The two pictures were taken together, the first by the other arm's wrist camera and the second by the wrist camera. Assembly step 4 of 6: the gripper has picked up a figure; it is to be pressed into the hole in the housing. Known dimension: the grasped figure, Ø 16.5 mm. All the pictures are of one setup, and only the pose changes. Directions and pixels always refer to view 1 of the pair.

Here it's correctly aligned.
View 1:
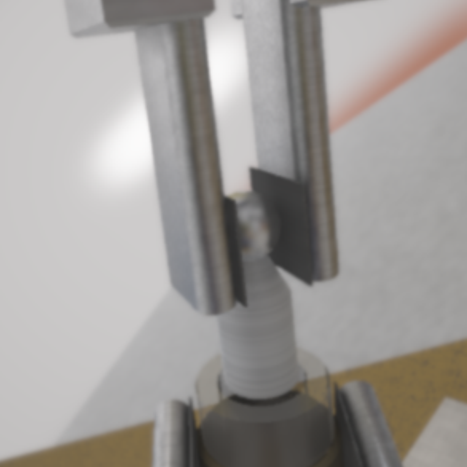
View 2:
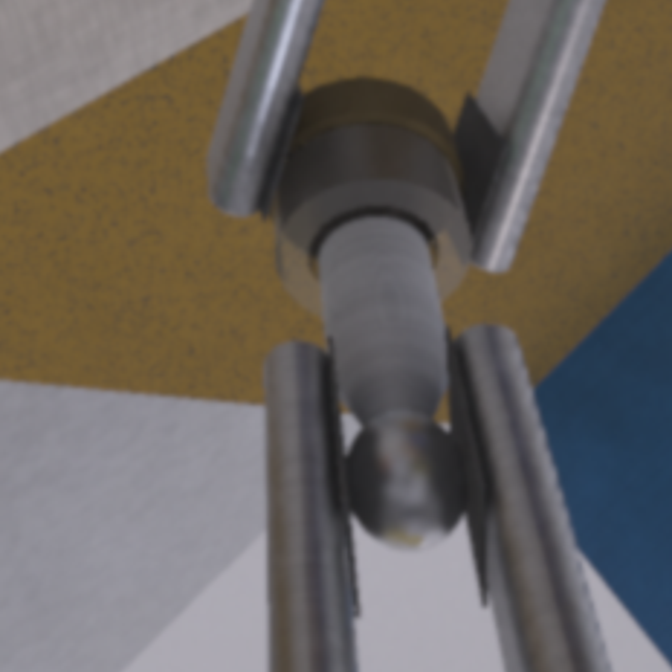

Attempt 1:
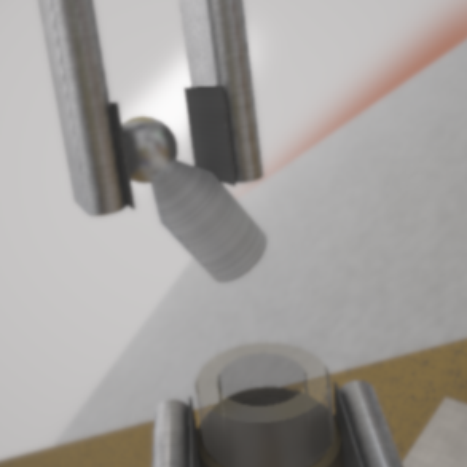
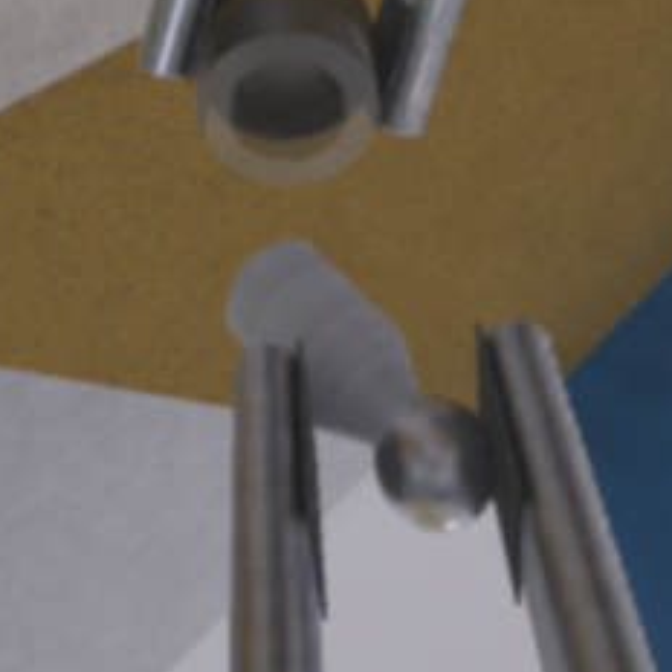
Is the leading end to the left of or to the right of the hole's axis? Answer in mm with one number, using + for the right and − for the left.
-1.9
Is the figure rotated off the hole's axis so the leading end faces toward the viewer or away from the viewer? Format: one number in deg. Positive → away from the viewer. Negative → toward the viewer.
14
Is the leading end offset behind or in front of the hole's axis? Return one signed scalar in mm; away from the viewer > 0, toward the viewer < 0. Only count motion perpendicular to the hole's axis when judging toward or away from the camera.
15.1
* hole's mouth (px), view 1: [261, 377]
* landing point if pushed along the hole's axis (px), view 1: [249, 342]
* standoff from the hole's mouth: 22.9 mm

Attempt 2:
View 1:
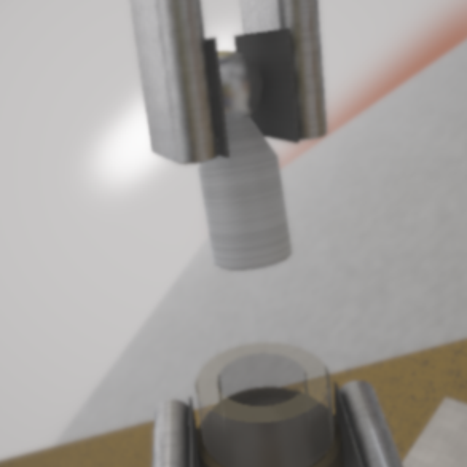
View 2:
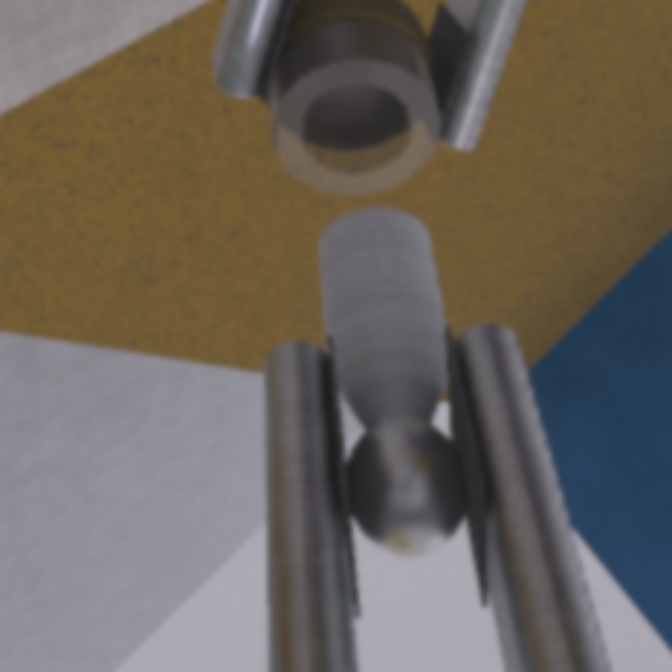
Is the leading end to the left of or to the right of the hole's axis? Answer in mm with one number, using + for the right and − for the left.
0.9
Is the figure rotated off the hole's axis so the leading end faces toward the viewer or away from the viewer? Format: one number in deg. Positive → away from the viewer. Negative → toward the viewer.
-6
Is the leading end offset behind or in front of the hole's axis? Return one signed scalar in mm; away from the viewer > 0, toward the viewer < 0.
-1.8
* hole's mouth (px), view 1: [261, 377]
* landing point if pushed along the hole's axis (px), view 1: [266, 382]
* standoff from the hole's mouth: 29.0 mm

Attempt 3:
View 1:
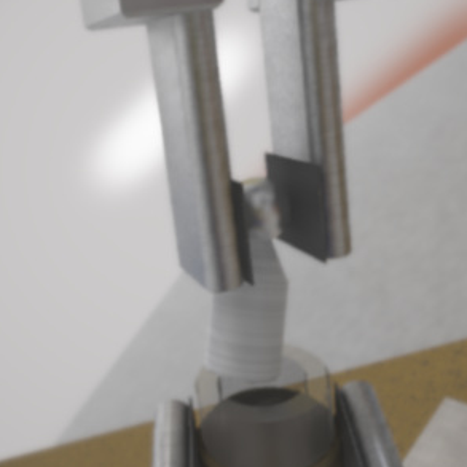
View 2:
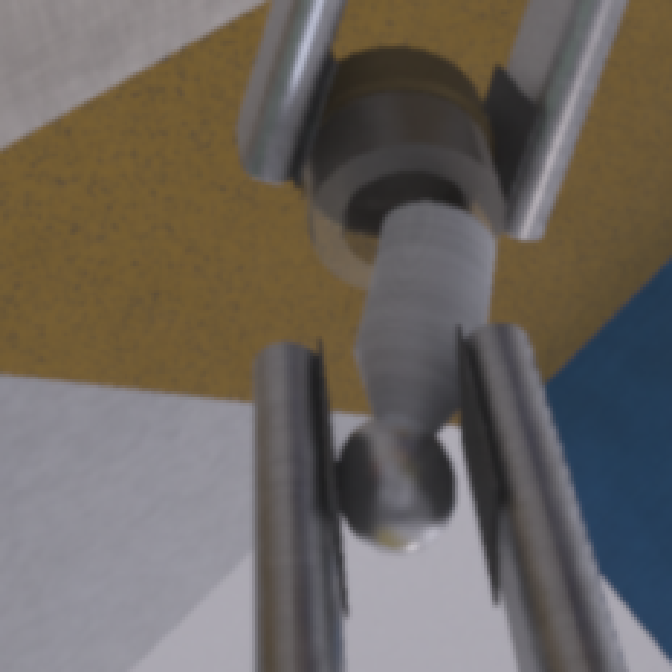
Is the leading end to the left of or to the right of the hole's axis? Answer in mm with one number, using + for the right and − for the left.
-4.1
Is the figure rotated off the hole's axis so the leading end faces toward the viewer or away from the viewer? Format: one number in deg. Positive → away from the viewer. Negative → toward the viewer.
-18
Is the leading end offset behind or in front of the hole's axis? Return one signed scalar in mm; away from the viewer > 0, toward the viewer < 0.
-1.5
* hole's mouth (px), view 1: [261, 377]
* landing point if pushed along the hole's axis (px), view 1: [243, 383]
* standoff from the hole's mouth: 3.0 mm

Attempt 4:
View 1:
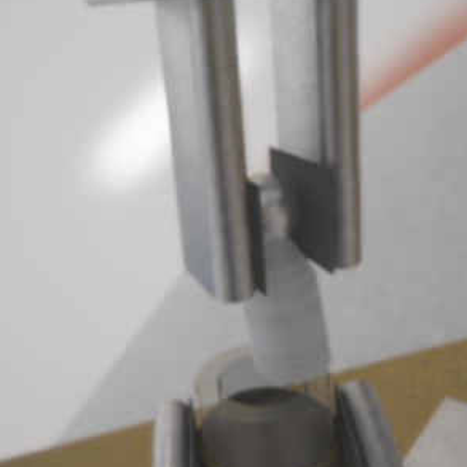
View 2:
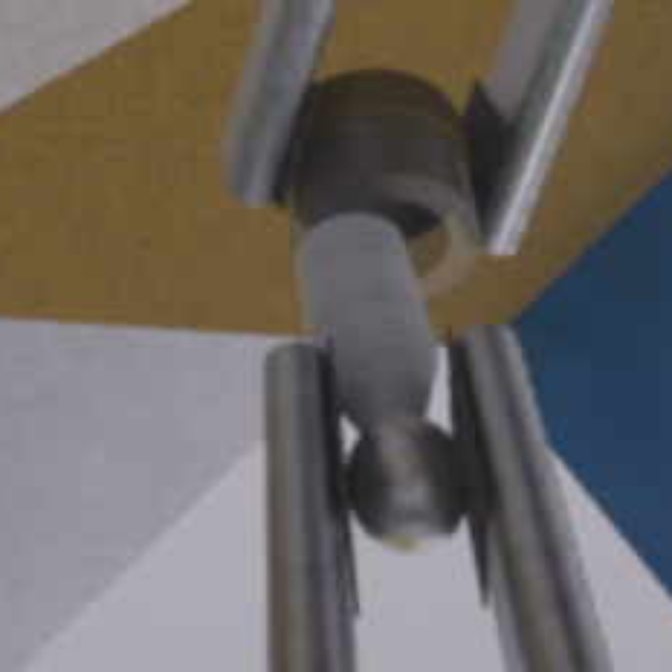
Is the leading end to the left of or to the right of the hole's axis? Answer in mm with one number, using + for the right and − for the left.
7.2
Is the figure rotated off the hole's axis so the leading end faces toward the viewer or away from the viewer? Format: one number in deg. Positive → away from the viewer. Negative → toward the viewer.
3
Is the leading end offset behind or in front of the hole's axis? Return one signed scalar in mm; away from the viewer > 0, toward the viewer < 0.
-1.2
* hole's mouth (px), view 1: [261, 377]
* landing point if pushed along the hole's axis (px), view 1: [294, 379]
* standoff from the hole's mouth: 4.4 mm
